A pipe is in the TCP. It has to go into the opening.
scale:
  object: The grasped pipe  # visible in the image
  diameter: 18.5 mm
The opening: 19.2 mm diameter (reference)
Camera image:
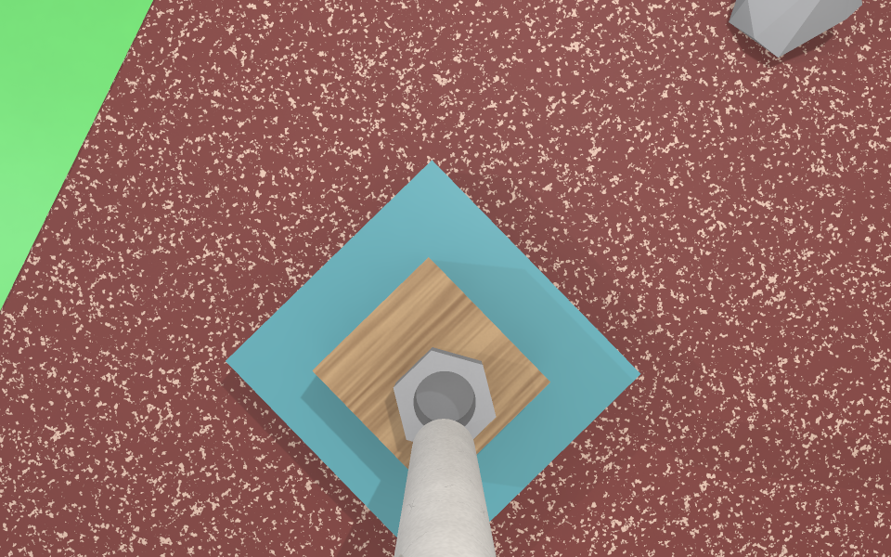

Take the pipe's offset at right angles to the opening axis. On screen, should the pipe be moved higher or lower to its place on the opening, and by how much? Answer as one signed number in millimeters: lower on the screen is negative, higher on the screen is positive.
+12.3 mm
